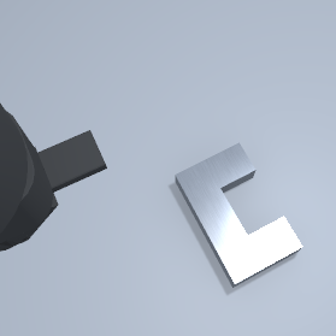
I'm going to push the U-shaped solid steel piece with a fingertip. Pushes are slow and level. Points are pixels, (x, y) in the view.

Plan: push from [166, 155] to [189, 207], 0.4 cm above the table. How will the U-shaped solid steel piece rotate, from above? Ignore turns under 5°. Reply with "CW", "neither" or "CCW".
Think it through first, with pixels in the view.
In the view, it goes mostly down.
The center of mass is at [231, 215].
The push's line passes left of the center of mass.
Pushing down, left of the center of mass, turns it counterclockwise.
Answer: CCW
